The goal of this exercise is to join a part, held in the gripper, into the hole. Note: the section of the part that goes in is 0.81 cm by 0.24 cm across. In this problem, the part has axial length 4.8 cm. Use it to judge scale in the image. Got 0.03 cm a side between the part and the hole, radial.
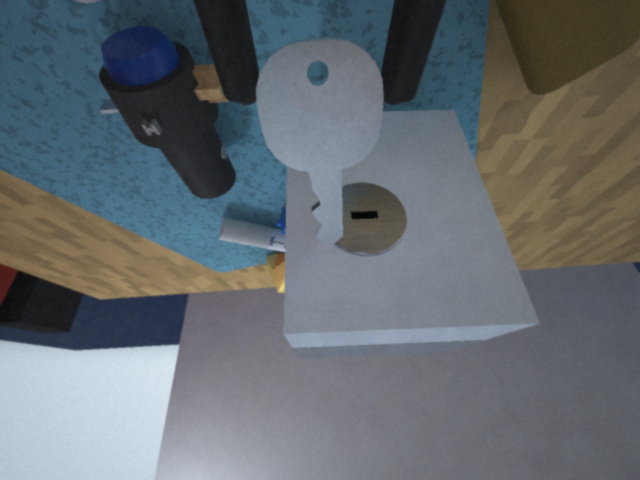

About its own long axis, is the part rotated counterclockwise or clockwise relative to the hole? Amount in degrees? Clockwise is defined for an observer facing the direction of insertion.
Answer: Clockwise, 1 deg

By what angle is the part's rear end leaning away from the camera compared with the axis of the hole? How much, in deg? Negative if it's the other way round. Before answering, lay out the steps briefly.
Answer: Tip at [328, 241]
30 mm back along its center line: [322, 141]
If it were straight, that would be at [333, 170]
The difference has a component of 33.9 px farther from the camera
At about 3.59 px/mm, that's 33.9 / 3.59 = 9.4 mm
Its rear end leans asin(9.4 / 30) = 18° that way, so its tip points closer to the camera
So: 18

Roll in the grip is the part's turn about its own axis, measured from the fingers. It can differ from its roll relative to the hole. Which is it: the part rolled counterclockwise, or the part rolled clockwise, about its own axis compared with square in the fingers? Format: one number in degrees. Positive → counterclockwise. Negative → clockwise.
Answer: 0

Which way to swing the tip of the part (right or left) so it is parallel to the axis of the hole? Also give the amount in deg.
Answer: Left, 8 deg

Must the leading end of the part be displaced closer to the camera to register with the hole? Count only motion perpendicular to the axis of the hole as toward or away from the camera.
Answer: No
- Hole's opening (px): [364, 215]
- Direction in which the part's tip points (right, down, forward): [0.07, 0.74, 0.67]
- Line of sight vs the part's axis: 47 deg
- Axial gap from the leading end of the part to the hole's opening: 2.7 mm
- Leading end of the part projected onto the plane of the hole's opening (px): [328, 246]
